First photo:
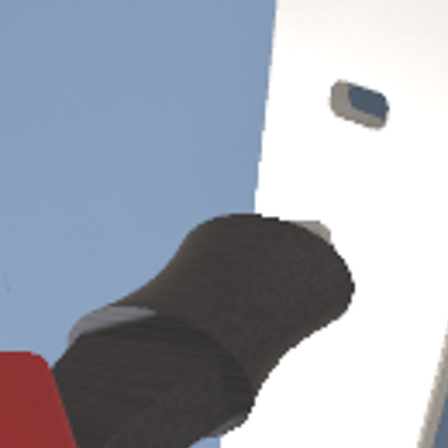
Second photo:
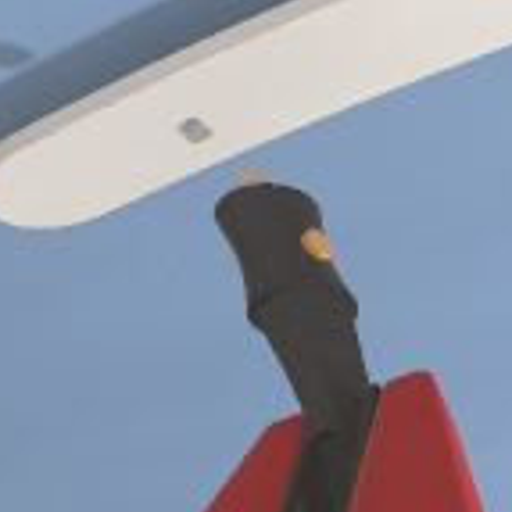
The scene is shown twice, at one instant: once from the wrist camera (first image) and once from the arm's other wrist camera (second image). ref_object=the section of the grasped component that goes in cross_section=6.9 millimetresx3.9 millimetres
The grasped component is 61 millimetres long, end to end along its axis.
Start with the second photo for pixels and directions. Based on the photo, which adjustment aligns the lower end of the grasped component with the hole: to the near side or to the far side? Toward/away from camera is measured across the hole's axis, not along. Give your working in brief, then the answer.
The second photo: leading end at (254, 176), hole at (194, 131)
The first photo: leading end at (302, 237), hole at (358, 105)
Let g be the gap along the axis, d the offset away from the second photo's camera, and s the offset to the right in the second photo
s ≈ 7.1 mm
In the second photo it looks 8.2 mm out along the axis: 0.85 g + 0.52 d - 0.01 s = 8.2
In the first photo it looks 9.6 mm across the axis (down is positive): -0.8 d + 0.59 s = 9.6
Solving: g = 13.9 mm, d = -6.8 mm
Answer: far side
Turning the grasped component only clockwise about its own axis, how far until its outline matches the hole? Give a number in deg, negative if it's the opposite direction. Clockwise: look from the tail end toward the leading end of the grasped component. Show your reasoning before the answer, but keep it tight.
Across its leading end, its midline runs from (245, 184) to (264, 168)
Matched to the hole, that would run from (242, 183) to (266, 169)
So it's rolled about 18° counterclockwise
Answer: 18
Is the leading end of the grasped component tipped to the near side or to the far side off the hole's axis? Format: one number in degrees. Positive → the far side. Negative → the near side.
10
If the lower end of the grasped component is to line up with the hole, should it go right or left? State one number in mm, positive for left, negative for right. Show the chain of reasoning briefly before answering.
Leading end at (254, 176), hole at (194, 131)
Gap along the axis ≈ 13.8 mm
Pushed straight in, it lands at (235, 97)
Its miss has a component of 47.7 px right
Scale that way ≈ 6.73 px/mm
Offset = 47.7 / 6.73 = 7.1 mm
Answer: 7.1
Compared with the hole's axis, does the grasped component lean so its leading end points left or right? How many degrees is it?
5° left
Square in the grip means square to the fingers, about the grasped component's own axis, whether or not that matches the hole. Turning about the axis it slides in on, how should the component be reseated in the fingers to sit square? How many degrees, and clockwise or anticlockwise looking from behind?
18 degrees clockwise
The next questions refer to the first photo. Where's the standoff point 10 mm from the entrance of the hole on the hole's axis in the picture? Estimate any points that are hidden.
(303, 126)
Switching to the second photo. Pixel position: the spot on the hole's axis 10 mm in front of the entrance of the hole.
(206, 187)
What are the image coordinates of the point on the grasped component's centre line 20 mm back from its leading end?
(295, 288)
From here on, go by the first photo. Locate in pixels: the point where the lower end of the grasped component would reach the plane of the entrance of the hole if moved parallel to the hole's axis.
(378, 198)
